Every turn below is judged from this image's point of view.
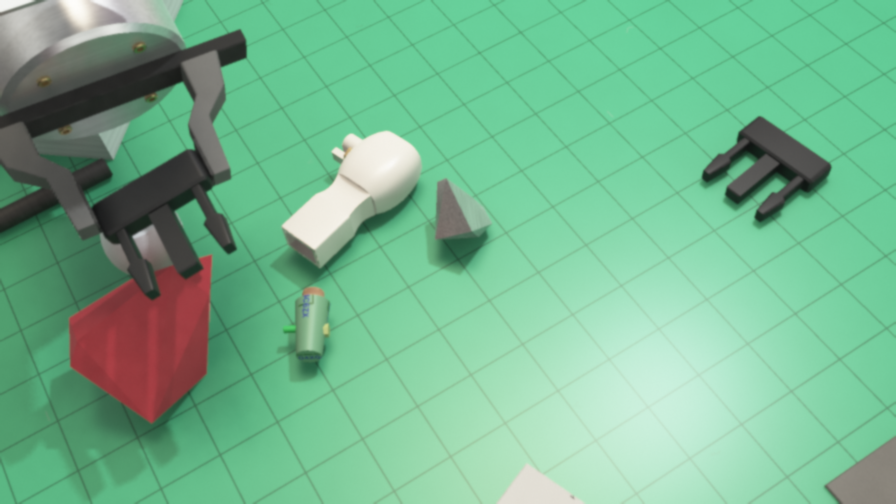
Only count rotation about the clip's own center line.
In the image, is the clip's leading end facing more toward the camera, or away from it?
Toward

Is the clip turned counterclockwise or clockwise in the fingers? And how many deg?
Counterclockwise, 15°
